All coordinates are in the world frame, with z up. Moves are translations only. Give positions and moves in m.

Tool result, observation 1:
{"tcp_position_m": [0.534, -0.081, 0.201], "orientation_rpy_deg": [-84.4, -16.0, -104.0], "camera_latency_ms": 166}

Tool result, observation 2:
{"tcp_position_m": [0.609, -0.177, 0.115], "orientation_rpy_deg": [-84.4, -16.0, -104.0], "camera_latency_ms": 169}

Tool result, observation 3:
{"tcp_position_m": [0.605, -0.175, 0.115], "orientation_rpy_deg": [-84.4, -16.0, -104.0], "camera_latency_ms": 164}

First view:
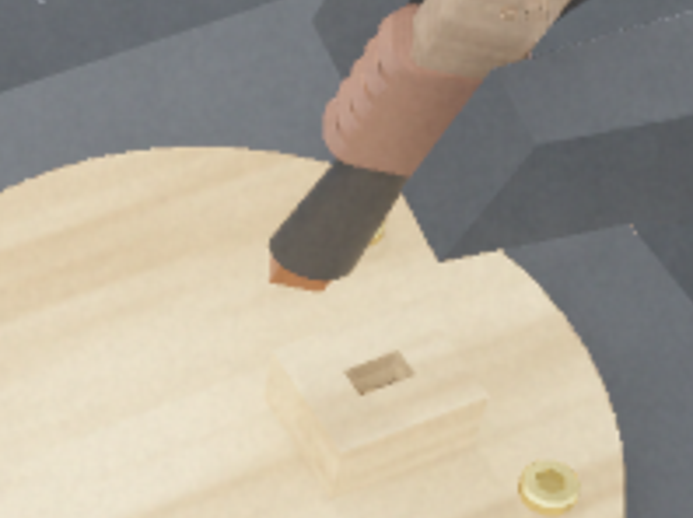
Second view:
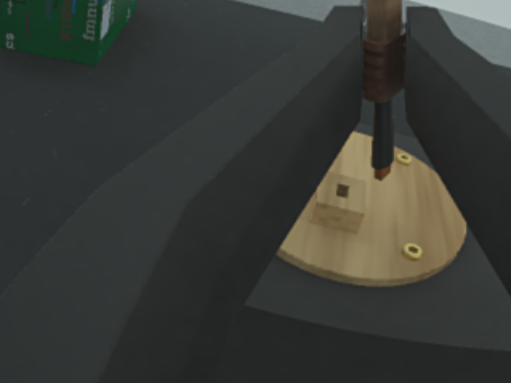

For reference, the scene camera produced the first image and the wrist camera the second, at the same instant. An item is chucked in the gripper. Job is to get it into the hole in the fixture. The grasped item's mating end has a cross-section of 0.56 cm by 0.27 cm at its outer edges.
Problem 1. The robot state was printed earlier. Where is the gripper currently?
[0.605, -0.175, 0.115]
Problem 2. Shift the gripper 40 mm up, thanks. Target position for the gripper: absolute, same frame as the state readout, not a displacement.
[0.605, -0.175, 0.155]
